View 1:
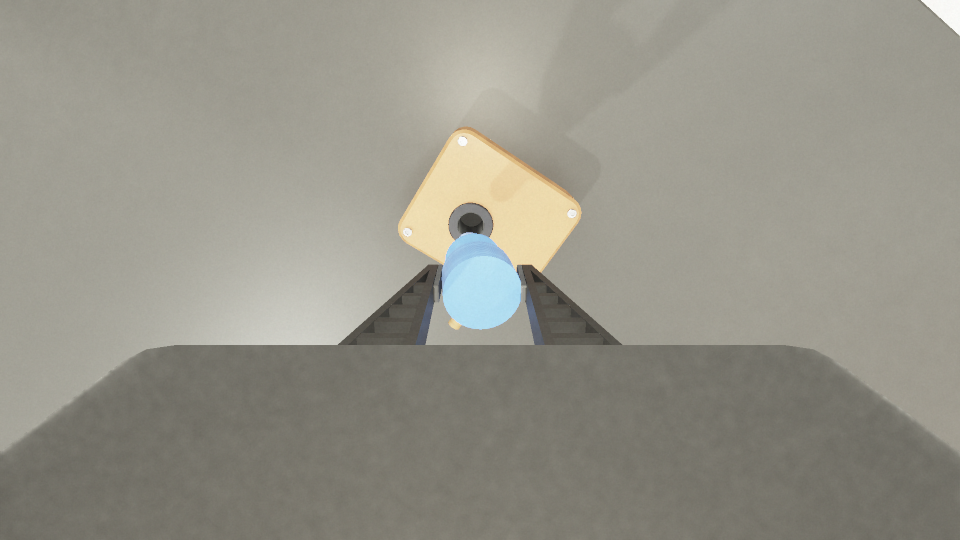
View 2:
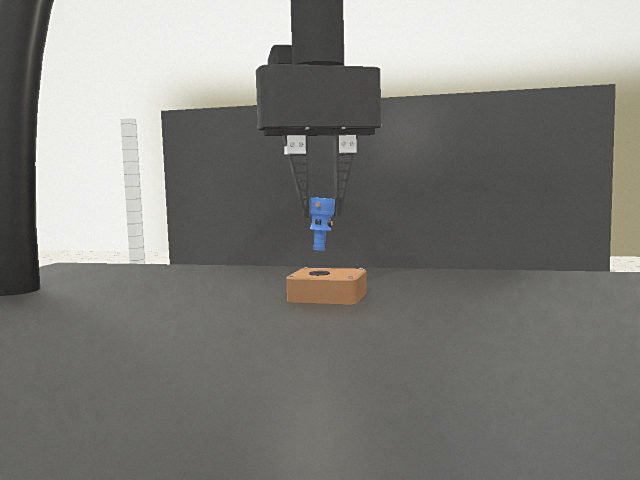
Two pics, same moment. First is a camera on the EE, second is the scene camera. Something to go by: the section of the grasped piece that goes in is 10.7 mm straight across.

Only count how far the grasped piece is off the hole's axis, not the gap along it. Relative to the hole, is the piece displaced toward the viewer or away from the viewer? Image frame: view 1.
Away from the viewer
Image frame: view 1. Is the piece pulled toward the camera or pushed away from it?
pushed
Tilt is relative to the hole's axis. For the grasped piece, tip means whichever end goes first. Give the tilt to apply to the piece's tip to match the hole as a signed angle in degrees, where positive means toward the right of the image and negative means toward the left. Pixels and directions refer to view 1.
+6°
